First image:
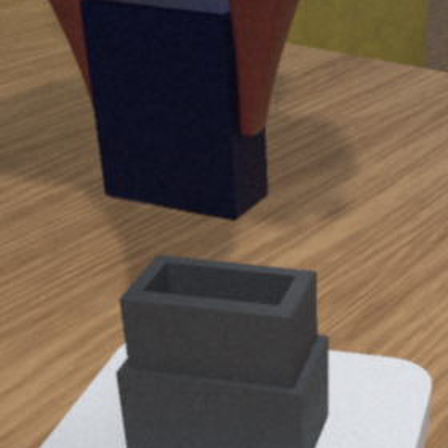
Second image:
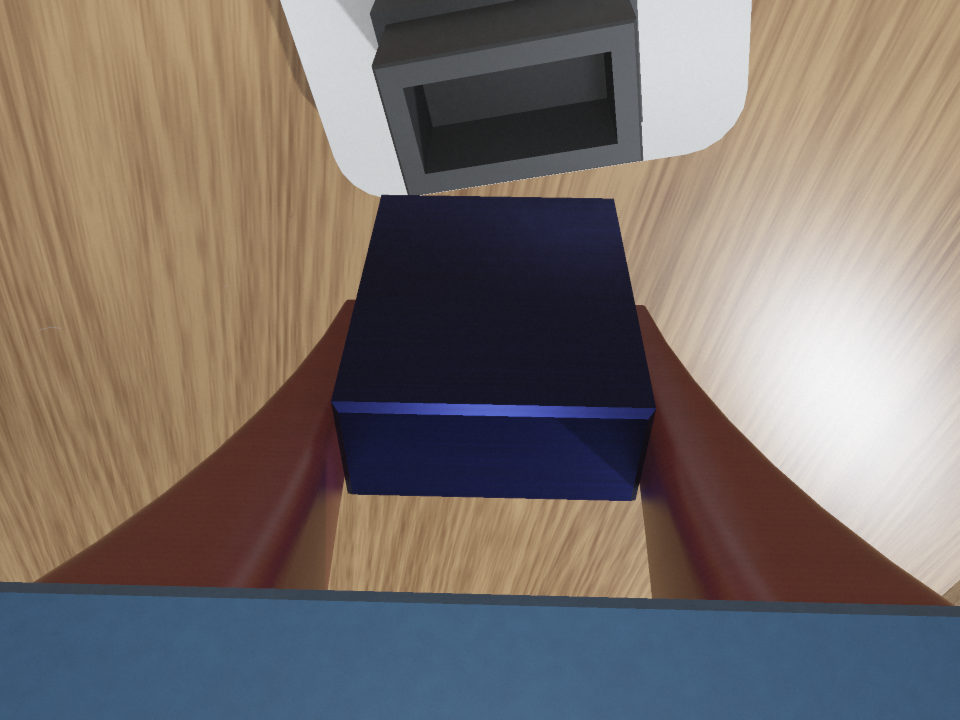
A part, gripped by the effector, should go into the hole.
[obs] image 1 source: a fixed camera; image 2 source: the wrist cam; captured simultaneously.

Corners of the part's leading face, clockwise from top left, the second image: (388, 196), (607, 200), (597, 276), (394, 273)
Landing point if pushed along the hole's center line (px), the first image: (195, 295)
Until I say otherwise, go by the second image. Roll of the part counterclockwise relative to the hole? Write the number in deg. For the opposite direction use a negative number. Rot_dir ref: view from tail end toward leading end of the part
-11
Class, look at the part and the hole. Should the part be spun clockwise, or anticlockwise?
anticlockwise
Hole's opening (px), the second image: (512, 116)
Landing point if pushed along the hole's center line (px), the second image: (498, 159)
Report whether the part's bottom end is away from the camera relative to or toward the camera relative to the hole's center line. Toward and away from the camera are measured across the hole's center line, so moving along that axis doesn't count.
Away
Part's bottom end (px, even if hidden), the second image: (496, 238)
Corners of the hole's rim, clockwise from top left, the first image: (166, 262), (296, 276), (279, 305), (142, 290)
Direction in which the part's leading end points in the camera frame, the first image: [-0.02, 0.85, 0.53]
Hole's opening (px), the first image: (220, 283)
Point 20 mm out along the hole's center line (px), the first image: (214, 192)
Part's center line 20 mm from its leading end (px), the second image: (494, 341)
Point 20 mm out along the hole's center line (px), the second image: (513, 187)
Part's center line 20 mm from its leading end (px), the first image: (178, 94)
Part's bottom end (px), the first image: (187, 198)
